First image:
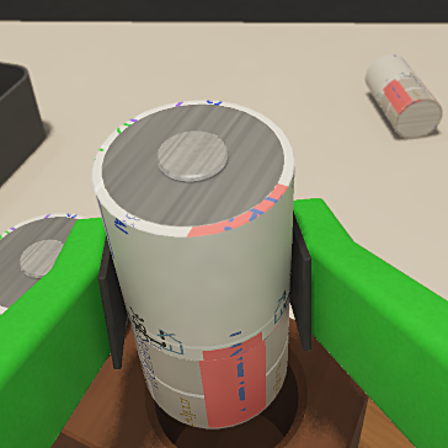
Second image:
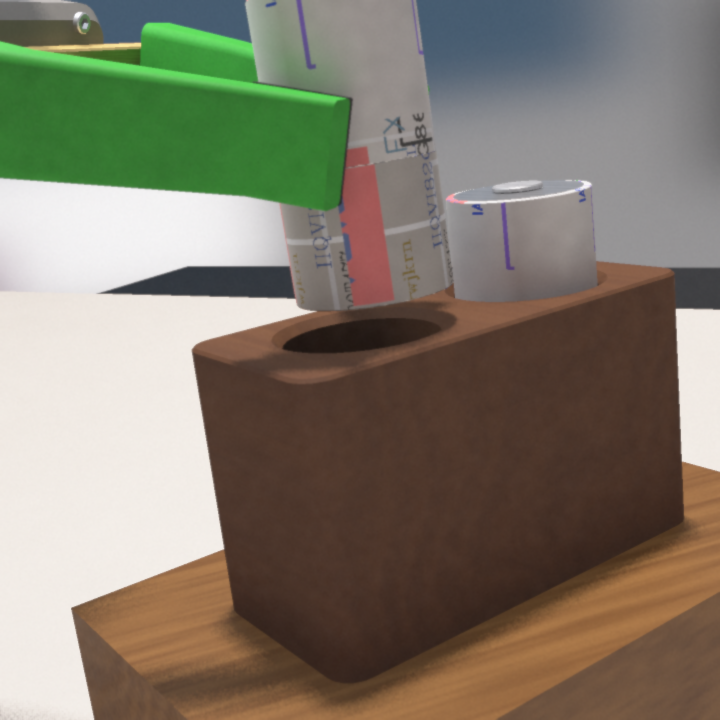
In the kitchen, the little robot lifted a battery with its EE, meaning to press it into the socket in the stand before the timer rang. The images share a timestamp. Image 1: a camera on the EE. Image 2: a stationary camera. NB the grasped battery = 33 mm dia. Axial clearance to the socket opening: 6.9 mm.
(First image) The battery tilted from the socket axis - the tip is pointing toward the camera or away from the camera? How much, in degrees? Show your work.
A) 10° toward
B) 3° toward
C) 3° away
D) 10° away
Tip at (215,357)
50 mm back along its center line: (198,205)
If it were straight, that would be at (201,195)
The difference has a component of 9.0 px toward the camera
At about 3.84 px/mm, that's 9.0 / 3.84 = 2.3 mm
Its back end leans asin(2.3 / 50) = 3° that way, so its tip points away from the camera
=> C

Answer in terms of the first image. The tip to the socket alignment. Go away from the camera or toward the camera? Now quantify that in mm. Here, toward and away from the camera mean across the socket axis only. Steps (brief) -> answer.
The first image: tip at (215,357), socket at (225,387)
The second image: tip at (375,293), socket at (360,328)
Let g be the gap along the axis, d the offset away from the first image's camera, and s the offset to the right in the first image
s ≈ -1.9 mm
In the first image it looks 6.4 mm out along the axis: 0.51 g + 0.86 d + 0.01 s = 6.4
In the second image it looks 6.8 mm out along the axis: 0.97 g - 0.1 d - 0.21 s = 6.8
Solving: g = 6.9 mm, d = 3.3 mm
=> toward, 3.3 mm

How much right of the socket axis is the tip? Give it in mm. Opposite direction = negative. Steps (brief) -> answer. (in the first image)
Tip at (215,357), socket at (225,387)
Gap along the axis ≈ 6.9 mm
Pushed straight in, it lands at (216,374)
Its miss has a component of 8.2 px left
Scale that way ≈ 4.27 px/mm
Offset = 8.2 / 4.27 = 1.9 mm
=> -1.9

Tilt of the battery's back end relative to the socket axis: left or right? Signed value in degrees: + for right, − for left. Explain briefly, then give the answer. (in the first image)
Tip at (215,357)
50 mm back along its center line: (198,205)
If it were straight, that would be at (201,195)
The difference has a component of 4.4 px left
At about 5.68 px/mm, that's 4.4 / 5.68 = 0.8 mm
Its back end leans asin(0.8 / 50) = 1° that way, so its tip points right
=> -1

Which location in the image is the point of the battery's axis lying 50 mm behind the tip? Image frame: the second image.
(337,46)

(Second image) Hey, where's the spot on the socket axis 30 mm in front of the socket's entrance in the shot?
(343,185)

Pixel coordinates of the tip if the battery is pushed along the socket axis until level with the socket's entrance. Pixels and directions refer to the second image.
(378,326)

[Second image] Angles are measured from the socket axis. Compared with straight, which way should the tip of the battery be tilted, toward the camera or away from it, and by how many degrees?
Away from the camera, 2°

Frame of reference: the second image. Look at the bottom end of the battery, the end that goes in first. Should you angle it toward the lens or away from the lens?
away
